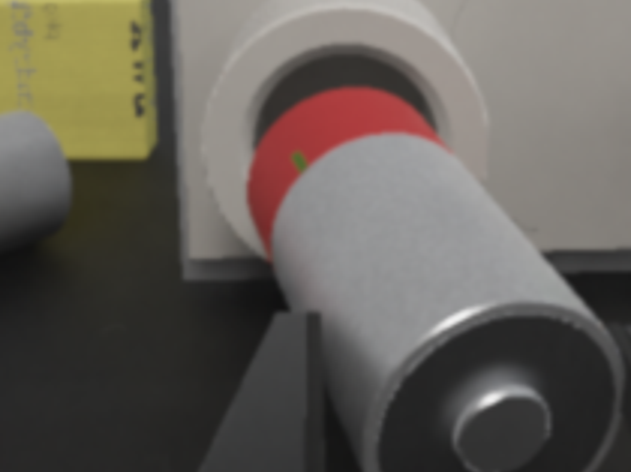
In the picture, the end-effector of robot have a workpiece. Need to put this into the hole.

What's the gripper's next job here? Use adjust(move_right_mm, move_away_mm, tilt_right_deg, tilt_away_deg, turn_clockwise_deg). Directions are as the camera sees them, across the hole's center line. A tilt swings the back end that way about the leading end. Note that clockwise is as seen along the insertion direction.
adjust(0.7, -0.8, -15, -11, 0)

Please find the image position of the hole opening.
[345, 148]

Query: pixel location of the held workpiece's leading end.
[343, 179]

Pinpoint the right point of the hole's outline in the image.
[439, 141]

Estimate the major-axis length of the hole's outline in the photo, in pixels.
187 px

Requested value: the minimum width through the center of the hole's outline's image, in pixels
180 px

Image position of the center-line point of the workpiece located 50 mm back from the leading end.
[499, 425]

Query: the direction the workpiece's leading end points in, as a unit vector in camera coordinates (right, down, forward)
[-0.27, -0.32, 0.91]

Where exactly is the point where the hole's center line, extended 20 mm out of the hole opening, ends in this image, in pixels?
[349, 192]

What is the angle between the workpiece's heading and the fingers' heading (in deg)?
18.4 deg

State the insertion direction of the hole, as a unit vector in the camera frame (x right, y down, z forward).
[0.00, -0.17, 0.99]

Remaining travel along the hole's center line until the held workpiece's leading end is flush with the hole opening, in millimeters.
12.0 mm

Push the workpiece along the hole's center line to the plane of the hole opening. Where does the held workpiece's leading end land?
[341, 153]

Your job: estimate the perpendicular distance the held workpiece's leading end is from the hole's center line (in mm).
1.1 mm
